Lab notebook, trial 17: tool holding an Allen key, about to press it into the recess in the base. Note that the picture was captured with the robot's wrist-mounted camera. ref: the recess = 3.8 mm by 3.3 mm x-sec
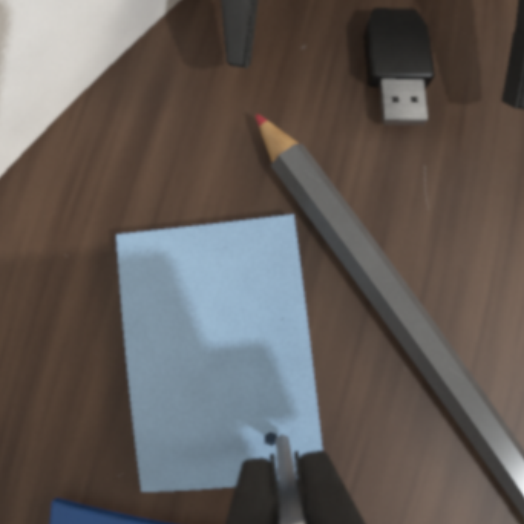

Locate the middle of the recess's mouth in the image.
(271, 439)

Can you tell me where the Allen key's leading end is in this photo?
(282, 440)

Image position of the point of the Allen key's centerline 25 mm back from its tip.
(285, 465)

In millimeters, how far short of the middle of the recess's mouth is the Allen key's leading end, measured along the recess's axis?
Hard to tell when looking along the axis: roughly 0 to 12 mm. A look from the side would help.

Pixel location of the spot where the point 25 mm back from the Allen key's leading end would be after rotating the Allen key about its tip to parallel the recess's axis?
(285, 463)

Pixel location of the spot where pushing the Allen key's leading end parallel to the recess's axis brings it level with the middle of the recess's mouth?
(282, 438)

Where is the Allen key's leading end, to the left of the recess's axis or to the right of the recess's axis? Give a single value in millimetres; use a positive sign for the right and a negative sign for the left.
+2.7

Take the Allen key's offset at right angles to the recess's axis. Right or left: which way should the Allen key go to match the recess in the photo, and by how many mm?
Left, 2.7 mm

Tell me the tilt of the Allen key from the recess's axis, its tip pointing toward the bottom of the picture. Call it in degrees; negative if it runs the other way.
-1

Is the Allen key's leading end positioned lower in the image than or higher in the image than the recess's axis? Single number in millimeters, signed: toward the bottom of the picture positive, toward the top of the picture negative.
-0.2

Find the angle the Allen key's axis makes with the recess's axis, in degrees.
1
